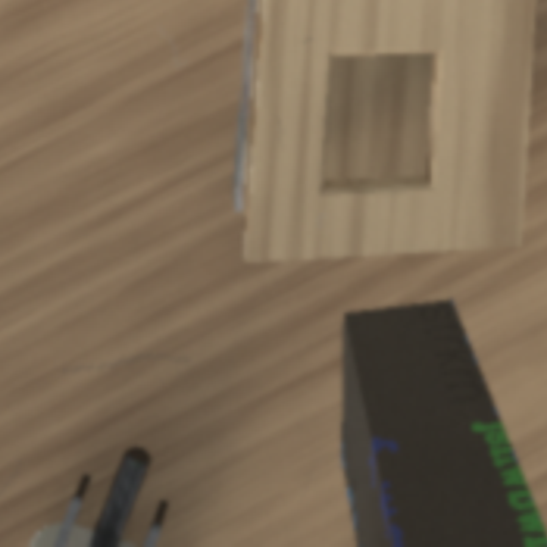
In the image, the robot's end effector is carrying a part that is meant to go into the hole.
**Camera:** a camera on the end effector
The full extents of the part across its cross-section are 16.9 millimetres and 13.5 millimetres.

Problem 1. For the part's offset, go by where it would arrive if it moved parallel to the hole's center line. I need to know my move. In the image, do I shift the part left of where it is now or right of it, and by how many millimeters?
Right of it, 8.8 mm
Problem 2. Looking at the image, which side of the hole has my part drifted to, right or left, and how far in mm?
Left, 8.8 mm
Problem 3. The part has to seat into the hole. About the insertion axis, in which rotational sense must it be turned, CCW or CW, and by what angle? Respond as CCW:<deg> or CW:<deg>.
CW:3
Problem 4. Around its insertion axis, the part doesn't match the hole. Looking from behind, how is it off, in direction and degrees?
Counter-clockwise by 3°
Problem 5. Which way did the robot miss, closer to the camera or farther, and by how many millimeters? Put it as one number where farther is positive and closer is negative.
+14.8 mm
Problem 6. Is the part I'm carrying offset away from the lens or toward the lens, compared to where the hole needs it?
It's offset away from the lens.
